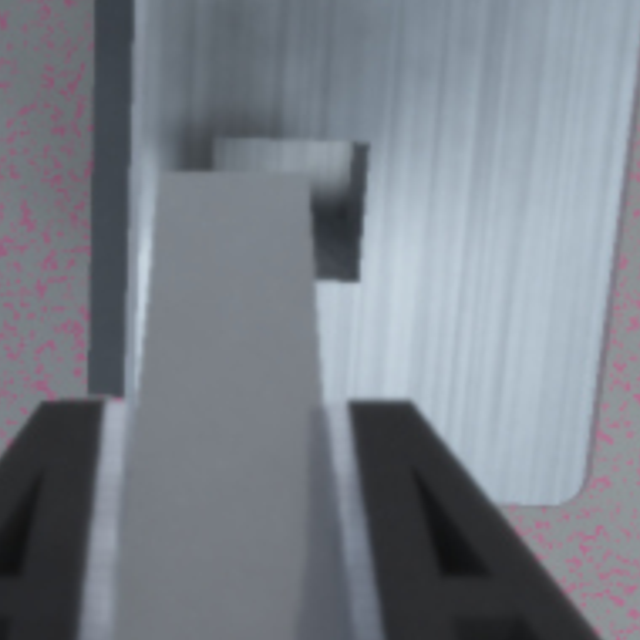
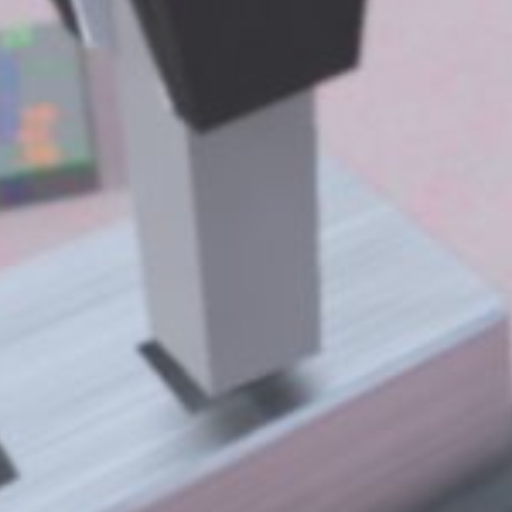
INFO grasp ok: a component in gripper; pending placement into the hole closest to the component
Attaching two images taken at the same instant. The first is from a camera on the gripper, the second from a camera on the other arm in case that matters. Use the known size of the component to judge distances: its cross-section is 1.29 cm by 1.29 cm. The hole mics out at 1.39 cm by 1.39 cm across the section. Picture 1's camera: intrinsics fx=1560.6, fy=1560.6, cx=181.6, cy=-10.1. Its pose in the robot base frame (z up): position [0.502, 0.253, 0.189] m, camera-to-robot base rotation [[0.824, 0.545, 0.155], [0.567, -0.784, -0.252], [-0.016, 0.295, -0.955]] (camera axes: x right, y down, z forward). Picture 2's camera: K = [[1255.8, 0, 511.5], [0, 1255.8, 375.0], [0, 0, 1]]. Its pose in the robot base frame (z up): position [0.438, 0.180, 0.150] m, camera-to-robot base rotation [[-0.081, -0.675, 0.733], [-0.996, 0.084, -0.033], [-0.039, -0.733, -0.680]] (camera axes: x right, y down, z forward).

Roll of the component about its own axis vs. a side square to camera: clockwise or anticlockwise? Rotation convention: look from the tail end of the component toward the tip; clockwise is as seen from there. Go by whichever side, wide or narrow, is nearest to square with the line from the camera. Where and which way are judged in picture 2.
anticlockwise
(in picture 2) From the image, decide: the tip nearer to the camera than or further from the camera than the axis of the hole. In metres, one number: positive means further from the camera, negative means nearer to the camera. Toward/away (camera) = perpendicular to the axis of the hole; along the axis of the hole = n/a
-0.005
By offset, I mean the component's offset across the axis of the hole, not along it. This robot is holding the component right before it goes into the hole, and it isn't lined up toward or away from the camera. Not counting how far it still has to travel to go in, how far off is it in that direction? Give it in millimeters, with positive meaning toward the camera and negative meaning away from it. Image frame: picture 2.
+5 mm
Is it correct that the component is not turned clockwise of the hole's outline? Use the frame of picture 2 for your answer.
Yes
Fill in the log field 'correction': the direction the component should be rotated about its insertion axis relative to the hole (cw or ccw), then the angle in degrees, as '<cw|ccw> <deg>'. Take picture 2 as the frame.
cw 3
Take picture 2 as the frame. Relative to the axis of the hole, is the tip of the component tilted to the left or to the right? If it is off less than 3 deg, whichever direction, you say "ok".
left
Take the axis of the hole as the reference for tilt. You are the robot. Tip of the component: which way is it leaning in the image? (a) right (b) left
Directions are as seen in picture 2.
b
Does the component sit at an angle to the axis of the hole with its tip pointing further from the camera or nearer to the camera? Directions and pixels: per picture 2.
nearer
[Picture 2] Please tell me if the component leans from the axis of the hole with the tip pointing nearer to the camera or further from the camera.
nearer
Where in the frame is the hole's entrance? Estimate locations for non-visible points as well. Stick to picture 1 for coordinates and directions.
[288, 210]
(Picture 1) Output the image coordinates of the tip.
[233, 235]
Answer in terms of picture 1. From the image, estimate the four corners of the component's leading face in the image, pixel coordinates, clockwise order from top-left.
[158, 171], [307, 172], [305, 296], [161, 294]
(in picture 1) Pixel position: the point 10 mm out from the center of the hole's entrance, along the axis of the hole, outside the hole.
[293, 261]
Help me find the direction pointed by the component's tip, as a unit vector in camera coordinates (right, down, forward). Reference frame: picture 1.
[0.04, -0.42, 0.91]
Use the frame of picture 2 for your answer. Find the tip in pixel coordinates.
[235, 342]
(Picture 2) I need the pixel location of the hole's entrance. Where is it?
[219, 352]
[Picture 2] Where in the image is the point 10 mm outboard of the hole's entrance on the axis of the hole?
[200, 280]
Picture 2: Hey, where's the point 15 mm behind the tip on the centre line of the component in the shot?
[226, 219]
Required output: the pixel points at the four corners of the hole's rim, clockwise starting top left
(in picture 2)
[133, 346], [245, 295], [306, 357], [190, 415]
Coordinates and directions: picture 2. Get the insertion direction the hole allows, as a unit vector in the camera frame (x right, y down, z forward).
[0.04, 0.73, 0.68]
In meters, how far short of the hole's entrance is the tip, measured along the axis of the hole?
0.005 m
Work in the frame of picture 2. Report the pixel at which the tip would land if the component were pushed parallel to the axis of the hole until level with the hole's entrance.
[243, 375]
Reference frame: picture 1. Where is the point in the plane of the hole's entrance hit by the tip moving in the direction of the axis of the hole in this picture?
[232, 211]
